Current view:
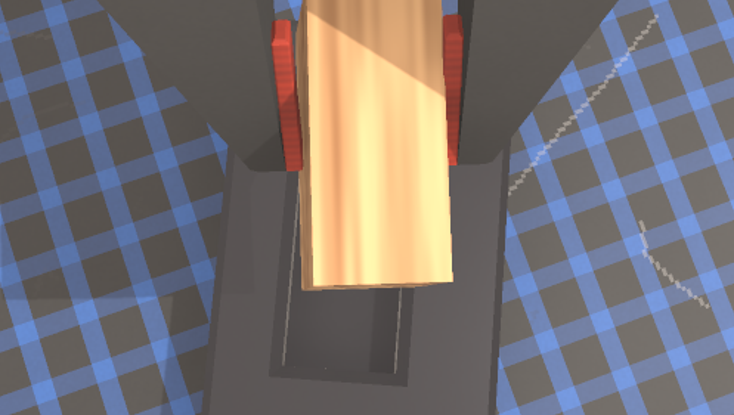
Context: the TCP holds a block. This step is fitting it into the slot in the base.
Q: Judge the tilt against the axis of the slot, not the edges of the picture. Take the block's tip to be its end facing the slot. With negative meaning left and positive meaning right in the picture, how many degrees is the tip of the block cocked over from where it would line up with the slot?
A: -5°
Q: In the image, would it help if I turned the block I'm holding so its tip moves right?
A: Yes
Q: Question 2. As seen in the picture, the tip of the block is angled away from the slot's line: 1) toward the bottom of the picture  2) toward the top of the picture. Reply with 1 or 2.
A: 2
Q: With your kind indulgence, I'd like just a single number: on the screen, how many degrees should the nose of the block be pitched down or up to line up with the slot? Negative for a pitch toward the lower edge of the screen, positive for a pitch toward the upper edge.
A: -3°
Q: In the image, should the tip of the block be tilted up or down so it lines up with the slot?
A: down
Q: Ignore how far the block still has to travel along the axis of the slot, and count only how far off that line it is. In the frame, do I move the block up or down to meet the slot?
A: down
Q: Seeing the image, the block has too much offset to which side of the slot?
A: The right
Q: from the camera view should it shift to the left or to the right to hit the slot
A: to the left
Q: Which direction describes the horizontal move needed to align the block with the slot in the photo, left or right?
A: Left
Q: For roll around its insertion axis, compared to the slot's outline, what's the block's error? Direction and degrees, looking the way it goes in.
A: Counterclockwise 6°
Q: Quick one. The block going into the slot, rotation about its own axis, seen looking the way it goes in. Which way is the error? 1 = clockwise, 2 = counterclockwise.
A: 2
